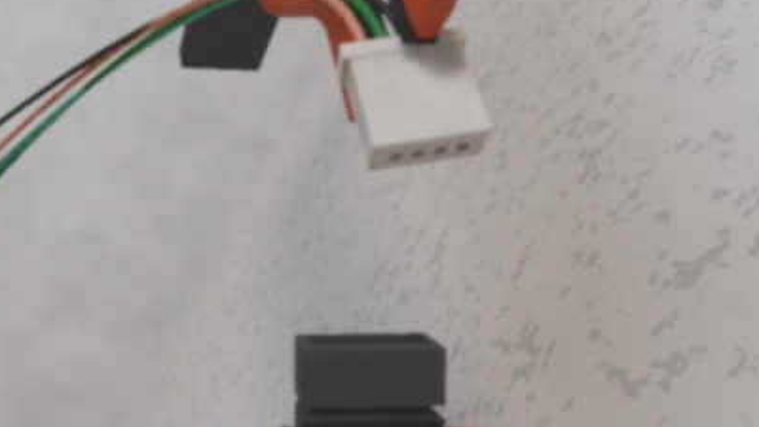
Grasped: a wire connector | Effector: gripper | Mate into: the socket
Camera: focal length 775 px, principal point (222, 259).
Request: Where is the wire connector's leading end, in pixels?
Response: (429, 152)
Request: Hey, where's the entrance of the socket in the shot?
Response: (367, 339)
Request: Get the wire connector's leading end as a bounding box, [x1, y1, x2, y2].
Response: [368, 130, 492, 173]
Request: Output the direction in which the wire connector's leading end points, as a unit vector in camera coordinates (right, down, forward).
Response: [0.14, 0.89, -0.43]
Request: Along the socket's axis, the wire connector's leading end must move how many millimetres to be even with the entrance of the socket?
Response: 21.0 mm
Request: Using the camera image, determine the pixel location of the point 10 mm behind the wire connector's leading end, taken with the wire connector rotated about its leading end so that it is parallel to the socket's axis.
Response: (430, 60)
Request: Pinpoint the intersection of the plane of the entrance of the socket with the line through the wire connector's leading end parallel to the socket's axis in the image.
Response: (426, 338)
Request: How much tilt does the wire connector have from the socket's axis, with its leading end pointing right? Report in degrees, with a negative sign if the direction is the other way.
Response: 14
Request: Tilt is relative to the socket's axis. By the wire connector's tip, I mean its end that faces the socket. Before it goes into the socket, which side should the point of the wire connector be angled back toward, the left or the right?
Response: It should be angled back toward the left.
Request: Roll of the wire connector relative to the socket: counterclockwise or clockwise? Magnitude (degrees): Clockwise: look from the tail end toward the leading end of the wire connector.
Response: 2° clockwise
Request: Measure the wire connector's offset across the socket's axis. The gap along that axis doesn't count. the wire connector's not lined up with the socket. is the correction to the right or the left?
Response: to the left
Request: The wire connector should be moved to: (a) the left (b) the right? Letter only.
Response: a
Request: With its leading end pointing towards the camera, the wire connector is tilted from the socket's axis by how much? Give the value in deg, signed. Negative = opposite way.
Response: 29
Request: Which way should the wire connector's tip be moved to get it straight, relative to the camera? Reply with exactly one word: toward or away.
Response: away
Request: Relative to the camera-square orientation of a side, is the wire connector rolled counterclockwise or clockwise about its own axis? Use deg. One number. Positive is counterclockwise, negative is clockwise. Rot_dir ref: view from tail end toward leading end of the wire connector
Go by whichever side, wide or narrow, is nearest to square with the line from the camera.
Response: 19
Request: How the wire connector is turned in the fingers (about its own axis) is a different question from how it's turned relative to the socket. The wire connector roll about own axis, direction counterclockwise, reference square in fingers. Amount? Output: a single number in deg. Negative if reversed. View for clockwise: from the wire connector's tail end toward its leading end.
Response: -16
